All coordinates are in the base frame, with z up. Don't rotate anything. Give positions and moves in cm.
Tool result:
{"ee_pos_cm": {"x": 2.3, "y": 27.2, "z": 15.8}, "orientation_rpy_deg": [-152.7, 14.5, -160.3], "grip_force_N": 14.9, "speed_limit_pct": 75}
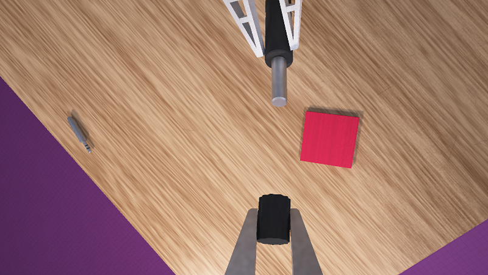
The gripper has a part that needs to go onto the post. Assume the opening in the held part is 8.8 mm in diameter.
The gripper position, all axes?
{"x": 2.3, "y": 27.2, "z": 15.8}
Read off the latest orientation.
[-152.7, 14.5, -160.3]
